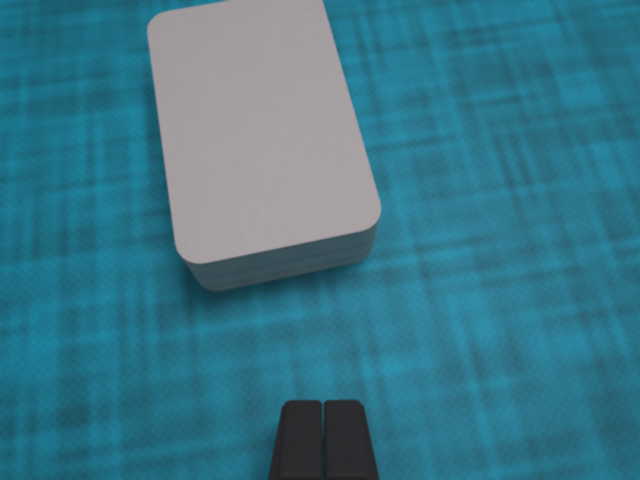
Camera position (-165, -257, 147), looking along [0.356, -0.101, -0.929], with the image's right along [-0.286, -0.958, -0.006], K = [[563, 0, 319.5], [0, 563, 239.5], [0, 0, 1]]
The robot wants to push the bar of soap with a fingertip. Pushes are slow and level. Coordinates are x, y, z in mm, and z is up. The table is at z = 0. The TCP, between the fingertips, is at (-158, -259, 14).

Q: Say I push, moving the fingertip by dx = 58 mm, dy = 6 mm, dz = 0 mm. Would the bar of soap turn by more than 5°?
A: Yes

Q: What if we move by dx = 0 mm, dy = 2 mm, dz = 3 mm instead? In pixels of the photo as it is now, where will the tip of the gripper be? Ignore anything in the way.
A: (314, 428)

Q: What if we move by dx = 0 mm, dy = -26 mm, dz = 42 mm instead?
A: (479, 361)

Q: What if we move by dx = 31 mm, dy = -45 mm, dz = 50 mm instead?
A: (524, 146)
